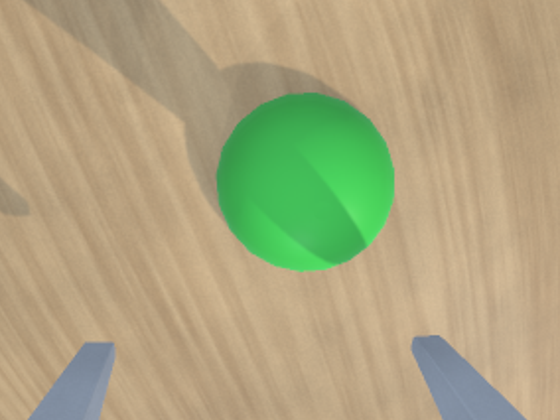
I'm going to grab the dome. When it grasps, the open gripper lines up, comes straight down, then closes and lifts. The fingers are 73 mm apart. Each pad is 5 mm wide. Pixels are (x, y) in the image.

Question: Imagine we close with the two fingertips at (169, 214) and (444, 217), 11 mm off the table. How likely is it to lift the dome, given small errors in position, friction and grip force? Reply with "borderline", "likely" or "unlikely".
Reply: borderline
